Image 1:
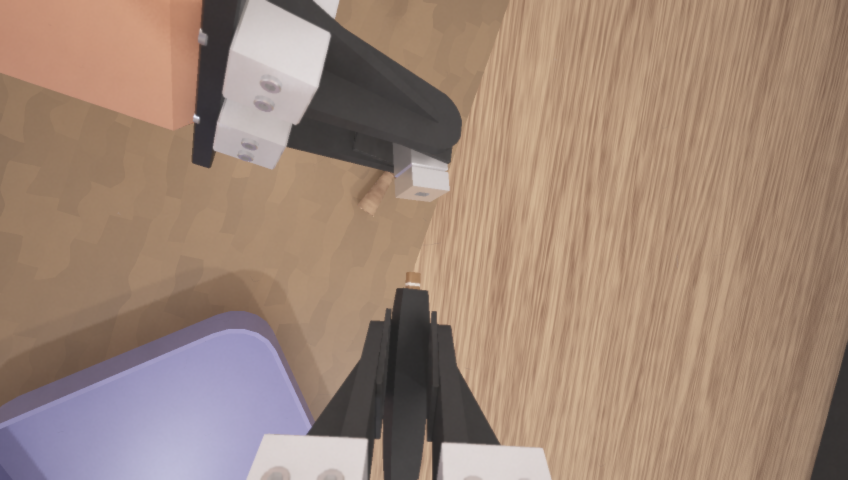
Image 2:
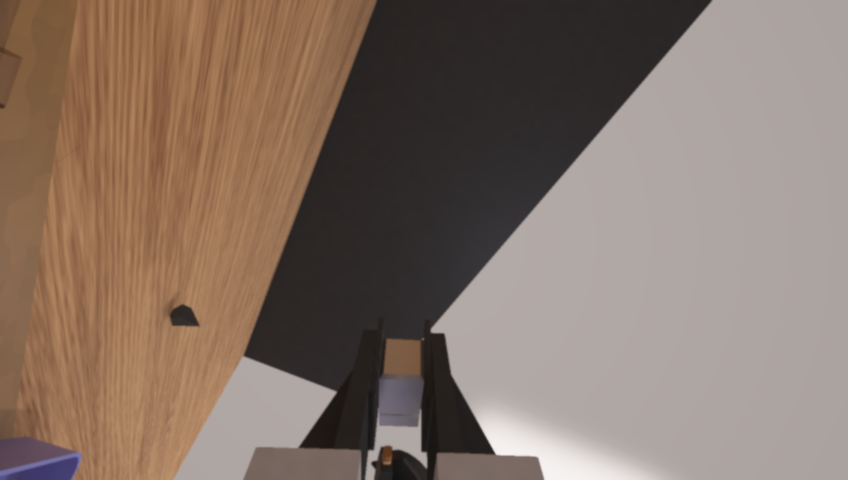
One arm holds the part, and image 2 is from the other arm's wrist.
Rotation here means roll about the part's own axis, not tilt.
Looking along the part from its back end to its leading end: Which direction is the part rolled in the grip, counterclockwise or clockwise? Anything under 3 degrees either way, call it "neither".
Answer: clockwise
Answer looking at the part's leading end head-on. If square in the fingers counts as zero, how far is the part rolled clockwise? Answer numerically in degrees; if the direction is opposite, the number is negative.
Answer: -32
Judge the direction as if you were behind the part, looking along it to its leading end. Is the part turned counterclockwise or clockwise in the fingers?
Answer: clockwise
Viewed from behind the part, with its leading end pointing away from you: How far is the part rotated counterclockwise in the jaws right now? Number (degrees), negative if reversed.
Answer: -32
